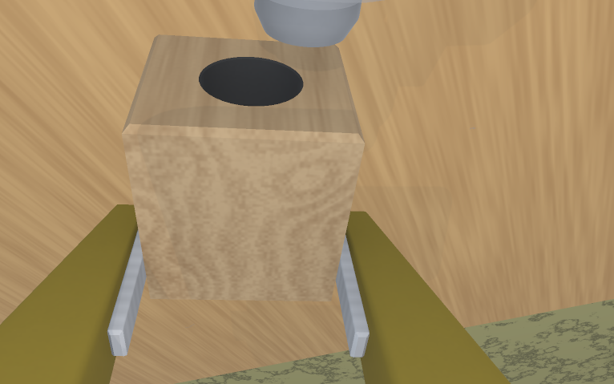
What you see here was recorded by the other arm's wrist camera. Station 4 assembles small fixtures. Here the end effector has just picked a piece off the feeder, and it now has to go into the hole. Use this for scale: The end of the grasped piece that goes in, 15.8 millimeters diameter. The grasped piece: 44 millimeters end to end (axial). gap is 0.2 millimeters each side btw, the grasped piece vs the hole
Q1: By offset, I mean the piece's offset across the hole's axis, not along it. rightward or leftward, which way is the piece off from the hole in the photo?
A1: rightward
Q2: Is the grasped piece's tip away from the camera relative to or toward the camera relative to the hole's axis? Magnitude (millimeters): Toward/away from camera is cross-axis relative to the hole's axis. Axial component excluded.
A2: 2.7 mm away
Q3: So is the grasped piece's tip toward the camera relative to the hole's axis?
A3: no
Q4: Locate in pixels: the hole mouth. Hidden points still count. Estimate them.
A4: (251, 79)
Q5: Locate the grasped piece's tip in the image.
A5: (304, 29)
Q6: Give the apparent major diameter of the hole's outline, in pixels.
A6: 101
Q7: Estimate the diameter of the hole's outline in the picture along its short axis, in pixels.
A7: 47
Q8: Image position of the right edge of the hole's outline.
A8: (301, 83)
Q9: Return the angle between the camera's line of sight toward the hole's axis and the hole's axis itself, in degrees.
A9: 63
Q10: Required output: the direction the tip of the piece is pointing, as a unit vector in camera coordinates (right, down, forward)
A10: [-0.08, 0.71, 0.70]
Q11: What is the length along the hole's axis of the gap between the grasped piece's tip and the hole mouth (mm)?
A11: 7.6
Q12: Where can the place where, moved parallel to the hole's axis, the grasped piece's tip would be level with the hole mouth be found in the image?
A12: (300, 75)
